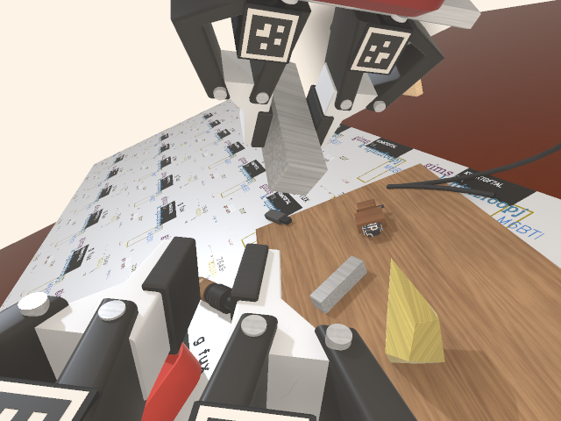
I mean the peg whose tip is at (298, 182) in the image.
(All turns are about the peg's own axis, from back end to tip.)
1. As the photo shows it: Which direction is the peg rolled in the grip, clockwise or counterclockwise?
Clockwise
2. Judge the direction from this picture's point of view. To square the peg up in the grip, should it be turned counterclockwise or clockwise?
Counterclockwise
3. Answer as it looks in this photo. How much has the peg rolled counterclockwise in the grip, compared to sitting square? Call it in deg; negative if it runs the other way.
-13
